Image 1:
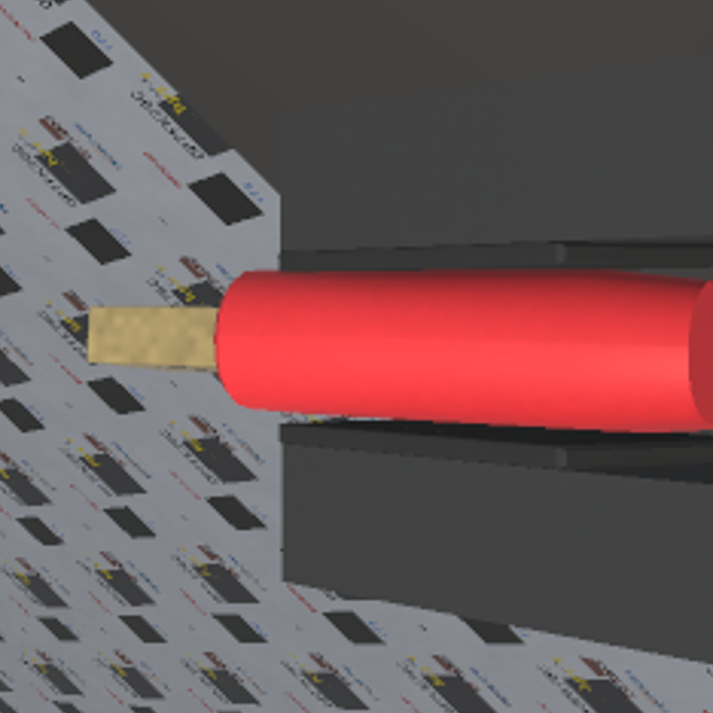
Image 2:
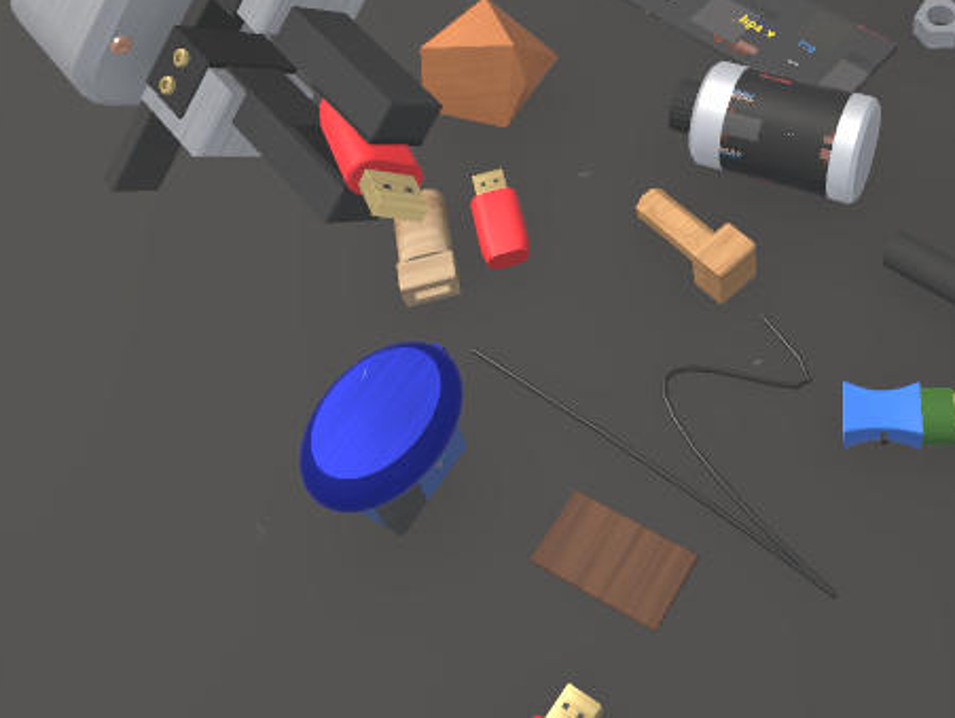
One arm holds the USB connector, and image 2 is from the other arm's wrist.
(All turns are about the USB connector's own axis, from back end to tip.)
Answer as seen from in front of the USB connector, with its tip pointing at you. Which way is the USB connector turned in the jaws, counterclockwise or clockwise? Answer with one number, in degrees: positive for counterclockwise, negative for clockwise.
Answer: +4.9
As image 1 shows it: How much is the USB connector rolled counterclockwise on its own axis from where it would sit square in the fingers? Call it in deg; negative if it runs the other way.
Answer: -4.9
